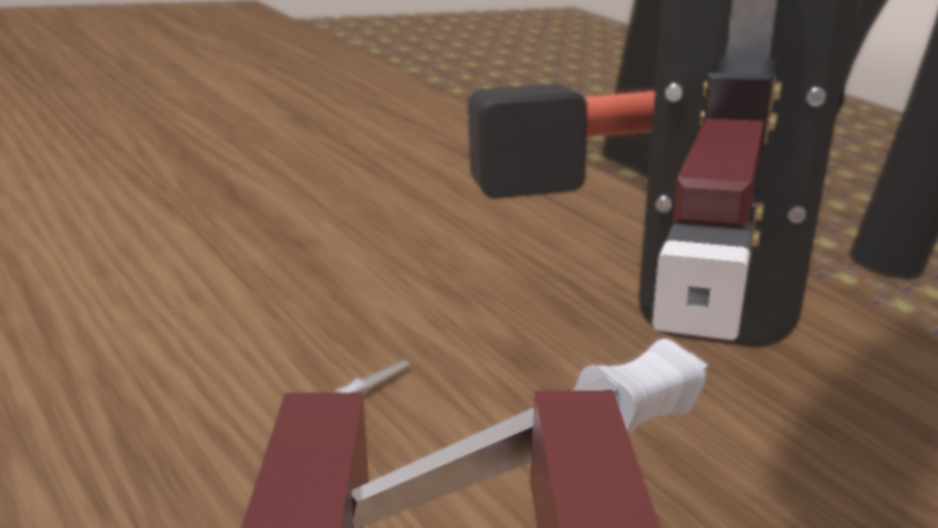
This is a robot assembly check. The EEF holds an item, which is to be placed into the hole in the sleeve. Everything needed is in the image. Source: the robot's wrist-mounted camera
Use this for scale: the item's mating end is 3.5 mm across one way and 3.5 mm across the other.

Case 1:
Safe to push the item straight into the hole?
No. Tilt the item's back end 29 degrees right and 3 degrees away from the camera, pivoting on its tip. Twist it 17 degrees counterclockwise, as seen from its back end. Shift the item 2.6 mm left and 0.7 mm away from the camera. Then guide it straight in.
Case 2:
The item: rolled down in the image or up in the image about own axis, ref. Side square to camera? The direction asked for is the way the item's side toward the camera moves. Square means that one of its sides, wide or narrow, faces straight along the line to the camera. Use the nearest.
Up
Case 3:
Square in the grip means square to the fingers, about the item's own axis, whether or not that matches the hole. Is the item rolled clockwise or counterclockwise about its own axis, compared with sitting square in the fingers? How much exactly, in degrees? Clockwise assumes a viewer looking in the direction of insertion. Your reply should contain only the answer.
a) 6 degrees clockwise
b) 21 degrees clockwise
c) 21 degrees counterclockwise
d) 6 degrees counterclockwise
b
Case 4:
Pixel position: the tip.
(696, 367)
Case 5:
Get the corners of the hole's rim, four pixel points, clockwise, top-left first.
(688, 286), (710, 288), (708, 308), (685, 305)
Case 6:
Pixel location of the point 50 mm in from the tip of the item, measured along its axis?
(454, 468)
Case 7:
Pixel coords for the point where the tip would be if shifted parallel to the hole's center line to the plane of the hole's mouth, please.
(713, 297)
